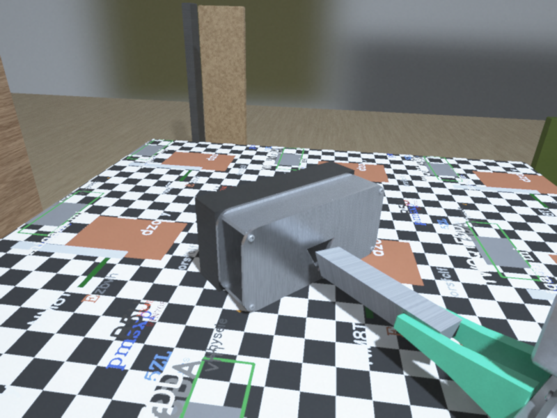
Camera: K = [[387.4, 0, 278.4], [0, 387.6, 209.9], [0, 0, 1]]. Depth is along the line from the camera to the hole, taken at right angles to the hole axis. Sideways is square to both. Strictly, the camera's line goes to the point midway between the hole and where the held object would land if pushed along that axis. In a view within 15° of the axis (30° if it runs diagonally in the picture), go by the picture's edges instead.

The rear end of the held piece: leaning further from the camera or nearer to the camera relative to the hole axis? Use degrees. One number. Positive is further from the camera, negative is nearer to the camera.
0
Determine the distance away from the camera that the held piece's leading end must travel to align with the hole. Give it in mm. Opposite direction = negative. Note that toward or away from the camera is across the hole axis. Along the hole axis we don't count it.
0.8
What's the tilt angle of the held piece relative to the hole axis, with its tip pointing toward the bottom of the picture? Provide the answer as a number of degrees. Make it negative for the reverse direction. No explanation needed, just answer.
0
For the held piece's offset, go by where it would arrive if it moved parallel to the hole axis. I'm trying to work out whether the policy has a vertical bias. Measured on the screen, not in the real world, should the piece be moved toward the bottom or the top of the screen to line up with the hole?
Top
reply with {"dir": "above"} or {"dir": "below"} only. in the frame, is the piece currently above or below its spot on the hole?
{"dir": "below"}
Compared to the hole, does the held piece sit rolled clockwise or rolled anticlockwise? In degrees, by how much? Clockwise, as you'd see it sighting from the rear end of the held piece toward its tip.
Clockwise, 11 degrees
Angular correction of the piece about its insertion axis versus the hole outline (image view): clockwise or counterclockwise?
counterclockwise
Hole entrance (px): (320, 252)
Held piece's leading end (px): (325, 258)
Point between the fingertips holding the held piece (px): (411, 313)
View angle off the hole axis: 54 degrees
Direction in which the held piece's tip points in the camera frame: [-0.62, -0.36, 0.69]
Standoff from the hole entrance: 6.9 mm
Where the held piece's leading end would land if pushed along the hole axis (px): (318, 253)
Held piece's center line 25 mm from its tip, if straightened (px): (351, 274)
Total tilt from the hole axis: 0 degrees
